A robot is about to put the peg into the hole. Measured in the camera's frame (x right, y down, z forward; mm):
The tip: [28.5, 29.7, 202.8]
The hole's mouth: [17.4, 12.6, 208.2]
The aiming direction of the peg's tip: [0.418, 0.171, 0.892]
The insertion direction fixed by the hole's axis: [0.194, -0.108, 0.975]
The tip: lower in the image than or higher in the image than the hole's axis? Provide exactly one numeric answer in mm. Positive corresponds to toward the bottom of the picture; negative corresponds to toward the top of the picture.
+16.4
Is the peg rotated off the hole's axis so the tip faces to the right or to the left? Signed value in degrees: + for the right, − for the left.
+14
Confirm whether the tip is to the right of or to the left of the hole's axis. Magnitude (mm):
12.3 mm right
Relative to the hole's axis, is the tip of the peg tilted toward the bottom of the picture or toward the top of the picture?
Down
